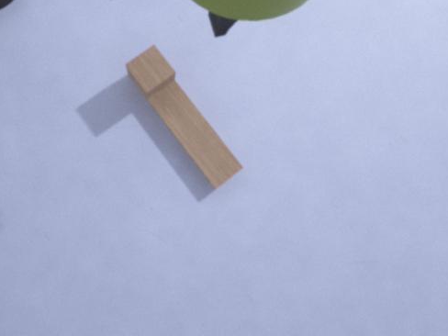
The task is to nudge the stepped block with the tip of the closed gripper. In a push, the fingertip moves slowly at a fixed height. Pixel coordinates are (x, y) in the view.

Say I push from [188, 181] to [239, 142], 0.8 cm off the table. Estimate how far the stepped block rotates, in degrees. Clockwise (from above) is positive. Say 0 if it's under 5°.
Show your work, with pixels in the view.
In the view, it goes mostly right.
The center of mass is at [172, 104].
The push's line passes below the center of mass.
Pushing right, below the center of mass, turns it counterclockwise.
Answer: -31
